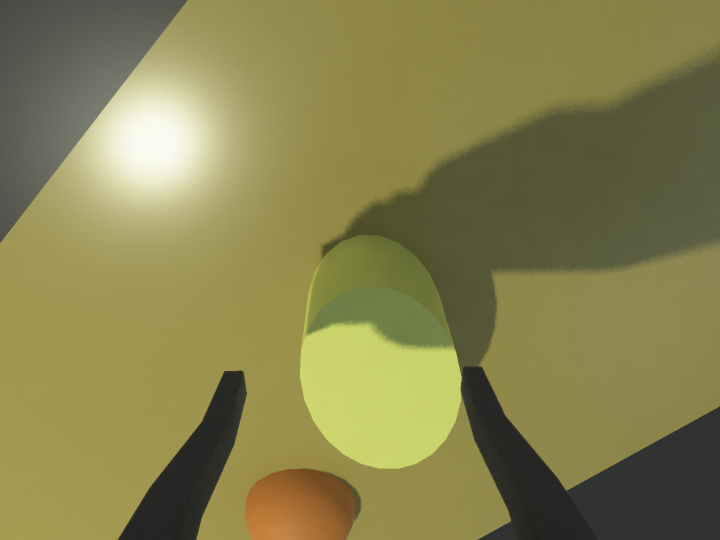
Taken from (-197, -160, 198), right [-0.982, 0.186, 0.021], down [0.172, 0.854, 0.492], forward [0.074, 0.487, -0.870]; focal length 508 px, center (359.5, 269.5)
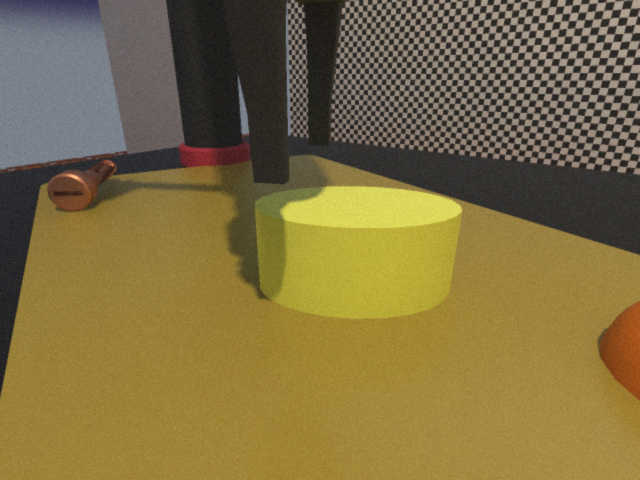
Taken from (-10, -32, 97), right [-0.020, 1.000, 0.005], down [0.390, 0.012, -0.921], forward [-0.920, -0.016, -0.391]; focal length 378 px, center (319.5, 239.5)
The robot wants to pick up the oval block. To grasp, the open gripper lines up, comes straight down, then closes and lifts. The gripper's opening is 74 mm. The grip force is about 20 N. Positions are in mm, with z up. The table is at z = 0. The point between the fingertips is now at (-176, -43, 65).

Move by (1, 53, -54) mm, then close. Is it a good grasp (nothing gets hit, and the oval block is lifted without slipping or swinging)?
Yes

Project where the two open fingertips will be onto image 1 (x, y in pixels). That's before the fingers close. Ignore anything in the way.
(295, 388) and (447, 385)

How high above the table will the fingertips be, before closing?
11 mm

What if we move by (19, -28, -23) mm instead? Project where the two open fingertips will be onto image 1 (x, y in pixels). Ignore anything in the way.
(180, 287) and (388, 284)

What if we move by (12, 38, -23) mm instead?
(252, 417) and (429, 414)
